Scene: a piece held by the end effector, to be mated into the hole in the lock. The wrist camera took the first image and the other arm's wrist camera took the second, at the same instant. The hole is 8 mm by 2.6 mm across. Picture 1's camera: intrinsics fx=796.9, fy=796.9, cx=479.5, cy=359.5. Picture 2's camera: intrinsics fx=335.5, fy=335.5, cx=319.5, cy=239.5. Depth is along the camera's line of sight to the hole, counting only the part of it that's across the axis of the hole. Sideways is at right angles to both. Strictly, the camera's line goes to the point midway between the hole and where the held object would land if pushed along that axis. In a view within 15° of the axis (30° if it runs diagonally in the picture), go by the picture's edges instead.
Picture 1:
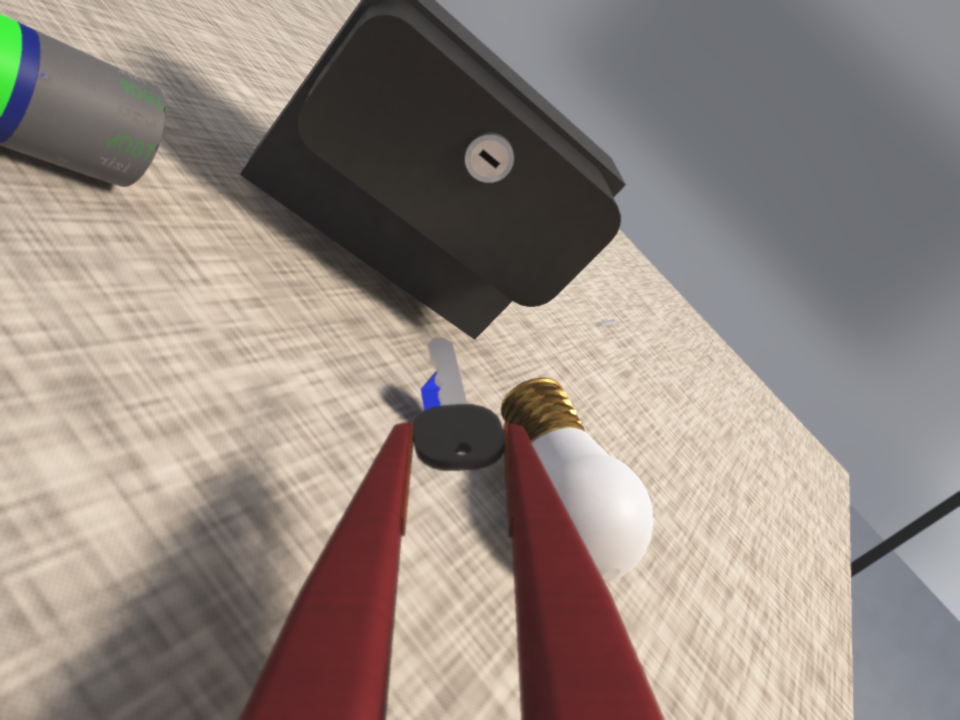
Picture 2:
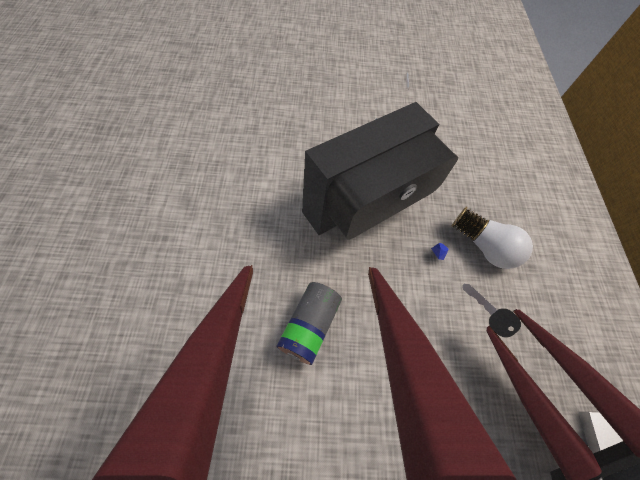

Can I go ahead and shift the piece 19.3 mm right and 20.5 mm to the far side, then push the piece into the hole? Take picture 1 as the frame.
No. That move goes the wrong way. Tilt the piece's tail end 6.7° left, pivoting on its tip. Turn it 38.9° clockwise, as seen from its tail end. Shift the piece 19.3 mm right and 20.5 mm to the near side. Then push it straight in.
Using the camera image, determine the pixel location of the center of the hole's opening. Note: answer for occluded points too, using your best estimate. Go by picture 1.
(489, 159)
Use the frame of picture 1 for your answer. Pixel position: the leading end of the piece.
(437, 340)
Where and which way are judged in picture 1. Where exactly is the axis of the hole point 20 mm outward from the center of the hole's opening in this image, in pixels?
(492, 179)
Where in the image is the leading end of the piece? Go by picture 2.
(463, 284)
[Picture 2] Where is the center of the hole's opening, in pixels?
(409, 193)
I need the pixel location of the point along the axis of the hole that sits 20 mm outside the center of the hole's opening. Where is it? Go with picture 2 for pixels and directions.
(424, 210)
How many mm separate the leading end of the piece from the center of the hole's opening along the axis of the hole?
84.6 mm
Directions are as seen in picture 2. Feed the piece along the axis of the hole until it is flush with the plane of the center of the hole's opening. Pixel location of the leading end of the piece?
(399, 210)
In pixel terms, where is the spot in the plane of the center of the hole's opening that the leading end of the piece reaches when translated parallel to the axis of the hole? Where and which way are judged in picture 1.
(438, 217)
